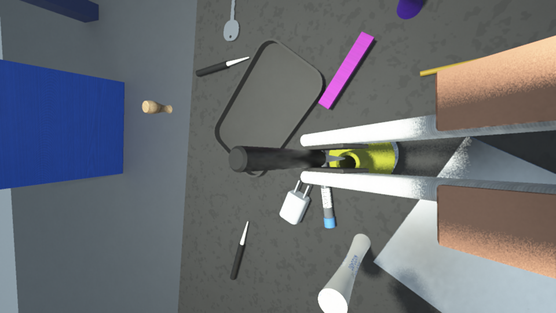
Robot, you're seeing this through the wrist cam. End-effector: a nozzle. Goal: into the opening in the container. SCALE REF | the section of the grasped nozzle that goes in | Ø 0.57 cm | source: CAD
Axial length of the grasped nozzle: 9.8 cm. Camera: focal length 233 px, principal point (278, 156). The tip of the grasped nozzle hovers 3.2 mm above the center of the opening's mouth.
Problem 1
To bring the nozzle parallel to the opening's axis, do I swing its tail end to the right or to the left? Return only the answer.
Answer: right
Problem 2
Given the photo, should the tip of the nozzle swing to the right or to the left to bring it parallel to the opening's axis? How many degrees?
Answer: 7° left
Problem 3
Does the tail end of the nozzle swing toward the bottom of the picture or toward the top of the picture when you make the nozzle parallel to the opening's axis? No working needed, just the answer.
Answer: down
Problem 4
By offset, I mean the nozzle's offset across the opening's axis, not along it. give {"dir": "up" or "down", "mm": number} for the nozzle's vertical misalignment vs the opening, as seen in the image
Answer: {"dir": "up", "mm": 3.6}
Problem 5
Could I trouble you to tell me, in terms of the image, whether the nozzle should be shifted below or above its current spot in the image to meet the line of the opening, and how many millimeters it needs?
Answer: Below, 3.6 mm
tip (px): (344, 158)
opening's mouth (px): (347, 163)
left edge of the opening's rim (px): (339, 163)
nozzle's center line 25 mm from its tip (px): (328, 158)
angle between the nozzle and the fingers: 67°
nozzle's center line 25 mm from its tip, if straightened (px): (333, 162)
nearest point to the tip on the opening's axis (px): (346, 163)
